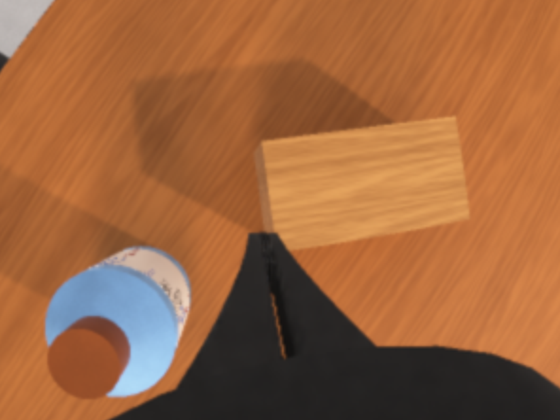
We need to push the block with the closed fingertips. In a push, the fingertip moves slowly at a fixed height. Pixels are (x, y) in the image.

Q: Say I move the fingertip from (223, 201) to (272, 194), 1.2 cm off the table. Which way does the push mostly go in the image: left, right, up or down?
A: right

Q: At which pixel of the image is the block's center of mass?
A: (354, 183)

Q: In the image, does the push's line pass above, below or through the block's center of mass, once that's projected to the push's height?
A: Through it

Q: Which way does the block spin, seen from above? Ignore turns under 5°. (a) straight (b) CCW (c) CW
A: a
